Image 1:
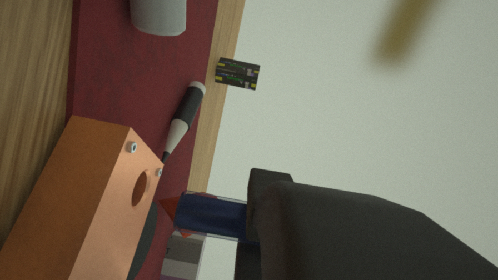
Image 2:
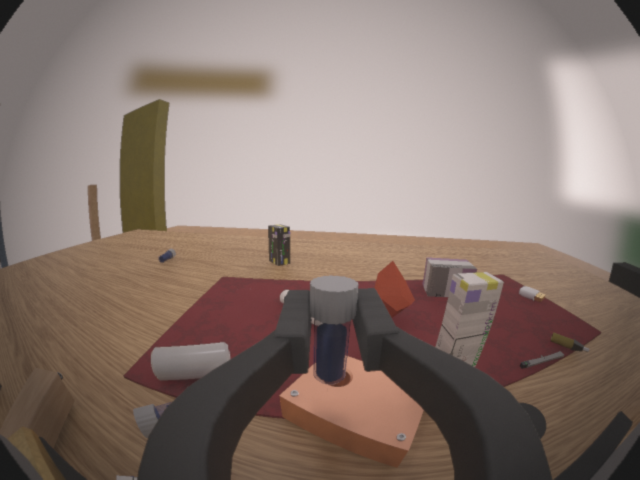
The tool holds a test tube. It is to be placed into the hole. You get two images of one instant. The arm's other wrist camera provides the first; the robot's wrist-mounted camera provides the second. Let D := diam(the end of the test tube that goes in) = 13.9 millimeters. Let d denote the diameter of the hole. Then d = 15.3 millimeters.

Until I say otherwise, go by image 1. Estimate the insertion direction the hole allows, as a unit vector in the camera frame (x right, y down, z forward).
[-0.98, -0.20, -0.02]

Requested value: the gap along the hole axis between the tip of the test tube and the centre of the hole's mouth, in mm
22.1

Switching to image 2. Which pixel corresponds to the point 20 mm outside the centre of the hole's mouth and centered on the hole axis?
(339, 349)

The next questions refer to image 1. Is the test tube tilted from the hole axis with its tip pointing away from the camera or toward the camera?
toward

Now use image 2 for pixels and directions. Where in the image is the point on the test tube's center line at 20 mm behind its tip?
(331, 338)

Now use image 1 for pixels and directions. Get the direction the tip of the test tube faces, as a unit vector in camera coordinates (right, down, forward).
[-0.98, -0.20, -0.07]

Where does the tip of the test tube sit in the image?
(178, 209)

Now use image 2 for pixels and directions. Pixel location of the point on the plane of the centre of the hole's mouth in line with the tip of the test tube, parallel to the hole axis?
(327, 404)

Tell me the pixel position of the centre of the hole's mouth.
(337, 376)

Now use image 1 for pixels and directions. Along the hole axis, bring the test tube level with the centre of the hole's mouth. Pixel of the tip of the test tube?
(115, 197)

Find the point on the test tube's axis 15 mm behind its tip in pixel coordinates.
(221, 217)

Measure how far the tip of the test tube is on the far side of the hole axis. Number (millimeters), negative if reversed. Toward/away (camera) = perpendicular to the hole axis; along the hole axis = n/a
-21.6

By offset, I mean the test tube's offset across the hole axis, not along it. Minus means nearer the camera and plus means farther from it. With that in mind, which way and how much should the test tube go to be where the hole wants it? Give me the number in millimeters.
+21.6 mm

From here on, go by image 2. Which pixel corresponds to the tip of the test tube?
(329, 375)

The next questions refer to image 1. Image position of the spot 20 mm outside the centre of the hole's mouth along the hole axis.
(186, 198)

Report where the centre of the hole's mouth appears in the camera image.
(141, 189)
